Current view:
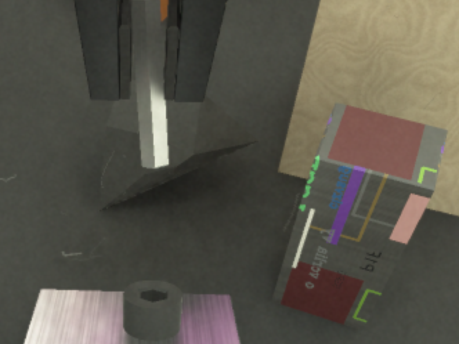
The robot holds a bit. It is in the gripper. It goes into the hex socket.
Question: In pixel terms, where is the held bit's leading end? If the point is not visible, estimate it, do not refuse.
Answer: (155, 164)
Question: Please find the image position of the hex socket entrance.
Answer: (152, 293)
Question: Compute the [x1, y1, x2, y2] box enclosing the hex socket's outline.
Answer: [140, 287, 165, 300]
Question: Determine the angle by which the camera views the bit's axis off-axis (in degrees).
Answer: 72°
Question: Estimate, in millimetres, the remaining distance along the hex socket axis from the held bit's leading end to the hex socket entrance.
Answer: 34.2 mm
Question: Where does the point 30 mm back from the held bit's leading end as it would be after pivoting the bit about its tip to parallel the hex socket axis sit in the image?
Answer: (160, 29)
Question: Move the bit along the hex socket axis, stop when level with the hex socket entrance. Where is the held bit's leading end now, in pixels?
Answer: (150, 290)
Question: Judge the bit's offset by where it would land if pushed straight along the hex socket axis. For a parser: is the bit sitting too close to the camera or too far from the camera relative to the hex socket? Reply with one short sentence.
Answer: It is too far from the camera.
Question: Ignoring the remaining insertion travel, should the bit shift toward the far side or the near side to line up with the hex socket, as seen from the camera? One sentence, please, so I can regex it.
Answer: It should shift toward the near side.
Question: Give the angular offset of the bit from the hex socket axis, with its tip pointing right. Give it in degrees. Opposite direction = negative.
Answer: +6
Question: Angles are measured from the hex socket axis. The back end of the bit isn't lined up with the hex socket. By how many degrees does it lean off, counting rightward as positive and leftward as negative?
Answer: -6°
